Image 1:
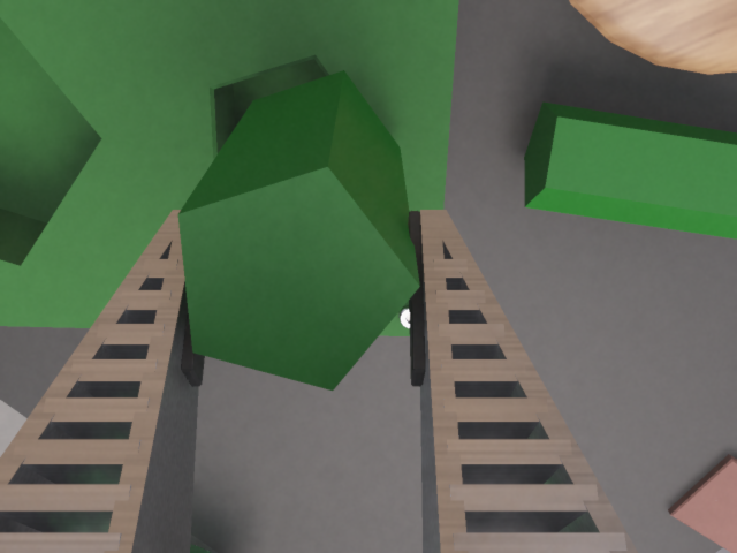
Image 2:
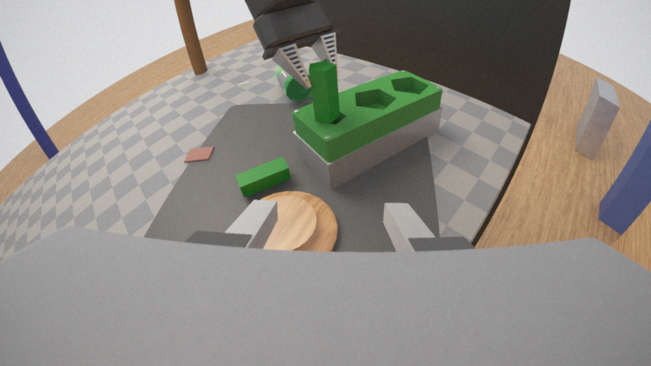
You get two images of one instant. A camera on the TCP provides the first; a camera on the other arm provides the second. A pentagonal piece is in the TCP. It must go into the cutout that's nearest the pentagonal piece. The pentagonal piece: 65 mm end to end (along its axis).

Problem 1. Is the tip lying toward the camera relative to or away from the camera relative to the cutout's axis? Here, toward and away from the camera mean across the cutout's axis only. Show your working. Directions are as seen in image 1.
Image 1: tip at [320, 147], cutout at [287, 143]
Image 2: tip at [326, 116], cutout at [331, 116]
Let g be the gap along the axis, d the offset away from image 1's camera, and s the offset to the right in image 1
s ≈ 6.6 mm
In image 1 it looks -1.8 mm out along the axis: 0.27 g + 0.96 d - 0.07 s = -1.8
In image 2 it looks 0.5 mm out along the axis: 0.84 g + 0.52 d - 0.14 s = 0.5
Solving: g = 3.1 mm, d = -2.3 mm
Answer: Toward
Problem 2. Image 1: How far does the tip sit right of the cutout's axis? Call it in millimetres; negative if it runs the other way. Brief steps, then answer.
Tip at [320, 147], cutout at [287, 143]
Gap along the axis ≈ 3.1 mm
Pushed straight in, it lands at [321, 143]
Its miss has a component of 32.9 px right
Scale that way ≈ 4.94 px/mm
Offset = 32.9 / 4.94 = 6.7 mm
Answer: 6.7
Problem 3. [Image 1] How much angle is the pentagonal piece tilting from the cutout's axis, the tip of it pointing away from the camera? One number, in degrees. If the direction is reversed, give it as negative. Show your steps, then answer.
If it were straight, the pentagonal piece would be seen about 15° from end-on
It's seen about 15° from end-on
Its tail end leans 15 - 15 = 0°
Answer: 0
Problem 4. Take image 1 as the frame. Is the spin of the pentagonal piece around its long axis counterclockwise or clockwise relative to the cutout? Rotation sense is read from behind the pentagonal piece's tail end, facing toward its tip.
Counterclockwise
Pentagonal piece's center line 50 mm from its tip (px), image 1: [300, 240]
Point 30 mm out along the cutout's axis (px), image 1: [269, 189]
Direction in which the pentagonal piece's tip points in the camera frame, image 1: [0.00, -0.41, 0.91]
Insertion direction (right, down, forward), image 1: [0.00, -0.41, 0.91]
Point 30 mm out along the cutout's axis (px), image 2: [329, 94]
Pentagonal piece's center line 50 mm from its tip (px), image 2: [322, 78]
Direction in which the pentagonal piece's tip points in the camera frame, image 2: [0.09, 0.69, 0.72]
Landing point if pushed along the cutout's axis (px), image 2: [326, 118]
